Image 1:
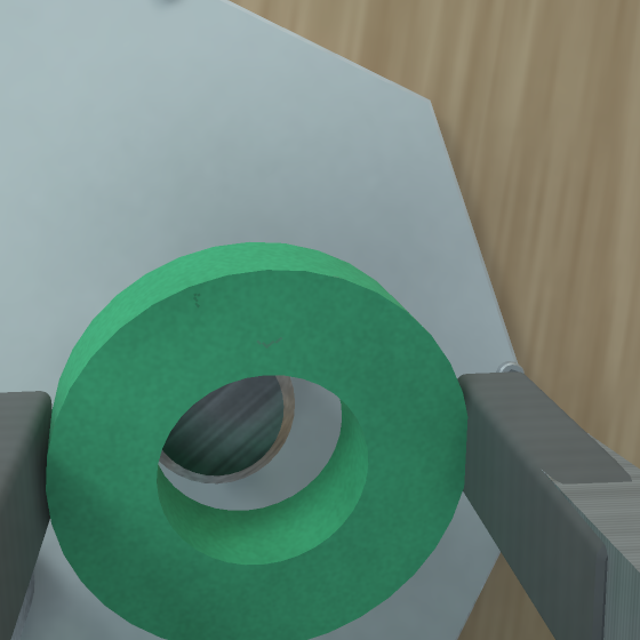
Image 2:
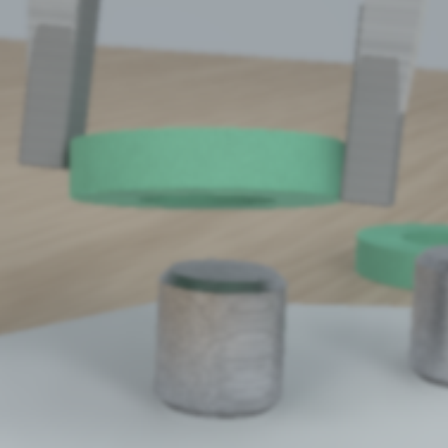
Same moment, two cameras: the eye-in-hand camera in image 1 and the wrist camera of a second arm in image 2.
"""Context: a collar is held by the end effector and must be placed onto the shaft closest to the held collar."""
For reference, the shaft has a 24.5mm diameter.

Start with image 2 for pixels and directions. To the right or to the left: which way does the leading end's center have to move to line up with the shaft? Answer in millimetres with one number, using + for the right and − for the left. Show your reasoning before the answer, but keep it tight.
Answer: Leading end at (207, 200), shaft at (223, 270)
Gap along the axis ≈ 13.3 mm
Pushed straight on, it lands at (203, 269)
Its miss has a component of 19.7 px to the left
Scale that way ≈ 5.29 px/mm
Offset = 19.7 / 5.29 = 3.7 mm
Final answer: 3.7

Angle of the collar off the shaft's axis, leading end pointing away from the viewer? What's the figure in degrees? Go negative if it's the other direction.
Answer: -14

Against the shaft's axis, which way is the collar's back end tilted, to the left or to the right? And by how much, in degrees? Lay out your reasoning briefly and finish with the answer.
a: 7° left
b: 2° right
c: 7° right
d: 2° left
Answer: Leading end at (207, 200)
10 mm back along its center line: (207, 147)
If it were straight, that would be at (209, 147)
The difference has a component of 2.2 px to the left
At about 5.33 px/mm, that's 2.2 / 5.33 = 0.4 mm
Its back end leans asin(0.4 / 10) = 2° that way, so its leading end points to the right
Final answer: d

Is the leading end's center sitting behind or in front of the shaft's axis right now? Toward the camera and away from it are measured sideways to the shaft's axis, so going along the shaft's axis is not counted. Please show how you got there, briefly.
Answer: Image 2: leading end at (207, 200), shaft at (223, 270)
Image 1: leading end at (247, 426), shaft at (216, 408)
Let g be the gap along the axis, d the offset away from image 2's camera, and s the offset to the right in image 2
s ≈ -3.7 mm
In image 2 it looks 12.9 mm out along the axis: 0.98 g + 0.2 d = 12.9
In image 1 it looks 3.0 mm out along the axis: 0.29 g + 0.96 d + 0.04 s = 3.0
Solving: g = 13.3 mm, d = -0.7 mm
Final answer: in front
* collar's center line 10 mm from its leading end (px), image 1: (263, 470)
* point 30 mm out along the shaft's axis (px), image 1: (231, 488)
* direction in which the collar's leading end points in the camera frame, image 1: [-0.12, -0.25, 0.96]
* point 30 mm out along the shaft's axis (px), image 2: (230, 112)
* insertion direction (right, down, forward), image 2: [-0.04, 0.99, 0.13]
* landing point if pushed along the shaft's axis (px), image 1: (238, 397)
